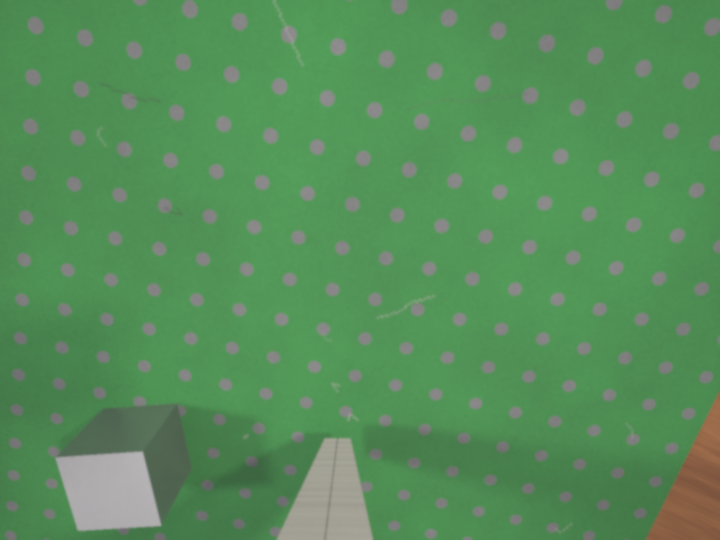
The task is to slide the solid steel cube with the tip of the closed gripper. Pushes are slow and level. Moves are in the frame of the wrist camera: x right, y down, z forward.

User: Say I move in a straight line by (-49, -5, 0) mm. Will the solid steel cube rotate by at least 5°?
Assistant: Yes.
